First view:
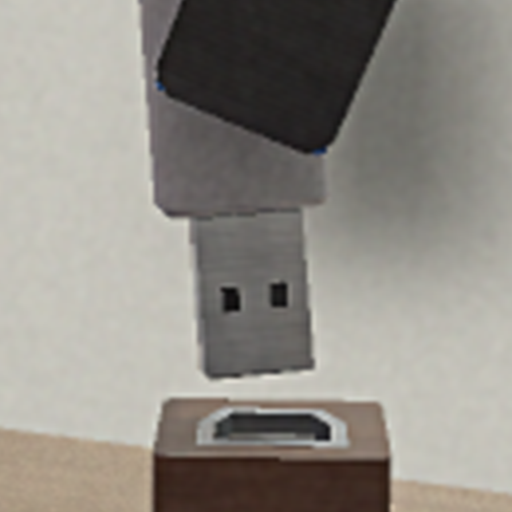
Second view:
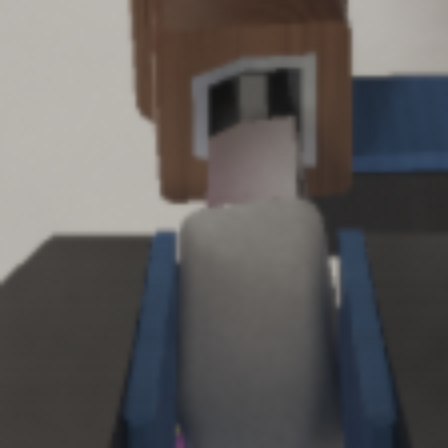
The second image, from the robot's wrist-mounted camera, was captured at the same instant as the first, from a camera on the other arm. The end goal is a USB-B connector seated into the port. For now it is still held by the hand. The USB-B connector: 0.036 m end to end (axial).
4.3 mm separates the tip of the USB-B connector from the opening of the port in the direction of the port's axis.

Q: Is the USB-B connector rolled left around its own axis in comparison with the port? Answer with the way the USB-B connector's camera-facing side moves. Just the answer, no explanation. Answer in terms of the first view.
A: No
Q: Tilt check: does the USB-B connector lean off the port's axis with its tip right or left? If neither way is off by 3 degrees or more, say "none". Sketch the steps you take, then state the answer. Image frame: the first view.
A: Tip at (254, 368)
10 mm back along its center line: (243, 234)
If it were straight, that would be at (255, 235)
The difference has a component of 12.4 px left
At about 13.43 px/mm, that's 12.4 / 13.43 = 0.9 mm
Its rear end leans asin(0.9 / 10) = 5° that way, so its tip points right
=> Right
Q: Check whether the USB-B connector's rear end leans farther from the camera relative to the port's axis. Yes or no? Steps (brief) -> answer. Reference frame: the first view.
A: Tip at (254, 368)
10 mm back along its center line: (243, 234)
If it were straight, that would be at (255, 235)
The difference has a component of 2.0 px farther from the camera
At about 2.38 px/mm, that's 2.0 / 2.38 = 0.8 mm
Its rear end leans asin(0.8 / 10) = 5° that way, so its tip points closer to the camera
=> Yes
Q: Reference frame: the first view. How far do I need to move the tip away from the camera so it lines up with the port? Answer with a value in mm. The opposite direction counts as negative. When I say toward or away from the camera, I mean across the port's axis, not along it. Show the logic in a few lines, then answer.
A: The first view: tip at (254, 368), port at (272, 427)
The second view: tip at (257, 157), port at (254, 113)
Let g be the gap along the axis, d the offset away from the first view's camera, and s the offset to the right in the first view
s ≈ -1.4 mm
In the first view it looks 4.2 mm out along the axis: 0.97 g + 0.26 d = 4.2
In the second view it looks -0.4 mm across the axis (right is positive): -0.99 d + 0.12 s = -0.4
Solving: g = 4.3 mm, d = 0.2 mm
=> -0.2
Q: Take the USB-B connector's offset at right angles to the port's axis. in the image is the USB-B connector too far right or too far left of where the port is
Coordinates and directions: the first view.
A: too far left
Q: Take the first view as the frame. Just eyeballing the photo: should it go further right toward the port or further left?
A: It should go further right.
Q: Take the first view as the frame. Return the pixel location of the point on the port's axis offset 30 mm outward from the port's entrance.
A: (277, 25)
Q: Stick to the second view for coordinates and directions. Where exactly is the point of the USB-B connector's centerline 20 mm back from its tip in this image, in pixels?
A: (259, 334)
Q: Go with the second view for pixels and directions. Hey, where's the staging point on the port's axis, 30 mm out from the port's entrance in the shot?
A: (293, 348)
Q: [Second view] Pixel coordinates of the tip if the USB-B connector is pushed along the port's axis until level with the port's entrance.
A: (252, 128)
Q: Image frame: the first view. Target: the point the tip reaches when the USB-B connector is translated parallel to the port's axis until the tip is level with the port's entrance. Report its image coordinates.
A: (253, 426)
